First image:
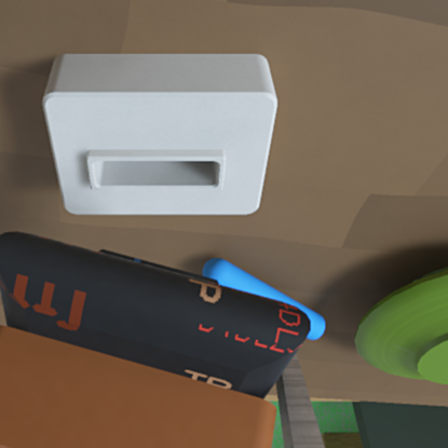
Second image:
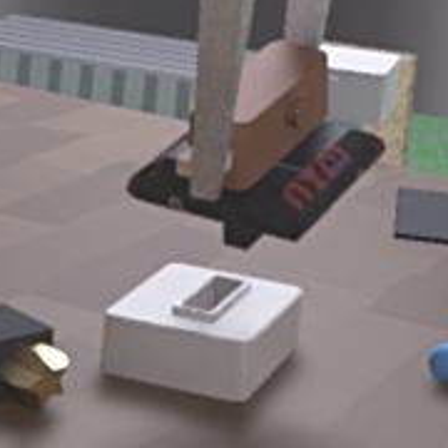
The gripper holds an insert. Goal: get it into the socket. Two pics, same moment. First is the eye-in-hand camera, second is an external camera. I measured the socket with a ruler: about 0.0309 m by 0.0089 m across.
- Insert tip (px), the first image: (157, 272)
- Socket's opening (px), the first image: (156, 175)
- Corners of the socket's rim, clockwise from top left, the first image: (93, 162), (218, 162), (216, 187), (96, 187)
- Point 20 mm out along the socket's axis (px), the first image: (154, 239)
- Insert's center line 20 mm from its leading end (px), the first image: (135, 353)
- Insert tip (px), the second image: (257, 226)
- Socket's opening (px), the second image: (213, 292)
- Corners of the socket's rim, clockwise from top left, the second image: (179, 305), (216, 275), (245, 280), (209, 311)
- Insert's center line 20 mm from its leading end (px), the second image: (259, 161)
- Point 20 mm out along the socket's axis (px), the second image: (219, 223)
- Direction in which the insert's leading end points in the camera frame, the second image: [-0.02, 0.96, 0.26]
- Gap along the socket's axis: 21.2 mm
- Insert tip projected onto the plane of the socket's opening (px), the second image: (250, 299)
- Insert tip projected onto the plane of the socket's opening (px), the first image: (158, 204)
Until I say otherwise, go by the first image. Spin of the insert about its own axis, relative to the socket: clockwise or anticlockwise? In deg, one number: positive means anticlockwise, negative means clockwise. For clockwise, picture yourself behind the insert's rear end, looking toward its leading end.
-7
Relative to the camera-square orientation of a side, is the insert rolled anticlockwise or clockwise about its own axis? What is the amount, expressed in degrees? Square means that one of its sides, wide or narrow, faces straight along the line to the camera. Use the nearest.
Anticlockwise, 2°
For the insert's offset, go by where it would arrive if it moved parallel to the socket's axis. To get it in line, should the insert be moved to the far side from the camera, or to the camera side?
To the camera side, 11.2 mm.
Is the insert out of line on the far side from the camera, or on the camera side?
On the far side from the camera, 11.2 mm.
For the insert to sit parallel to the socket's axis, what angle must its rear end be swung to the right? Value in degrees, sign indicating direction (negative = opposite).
13
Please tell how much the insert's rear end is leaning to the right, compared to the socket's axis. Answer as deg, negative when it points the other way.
-13
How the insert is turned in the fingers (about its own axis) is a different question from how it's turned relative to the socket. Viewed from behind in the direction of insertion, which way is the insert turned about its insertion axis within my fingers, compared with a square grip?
Clockwise
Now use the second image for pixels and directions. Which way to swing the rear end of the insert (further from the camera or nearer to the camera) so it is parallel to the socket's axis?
Further
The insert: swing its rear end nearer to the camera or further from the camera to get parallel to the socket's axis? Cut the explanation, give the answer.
Further
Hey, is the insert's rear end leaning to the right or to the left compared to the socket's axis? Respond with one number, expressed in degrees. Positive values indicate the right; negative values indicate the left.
-3
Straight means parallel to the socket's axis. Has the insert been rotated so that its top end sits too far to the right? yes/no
no
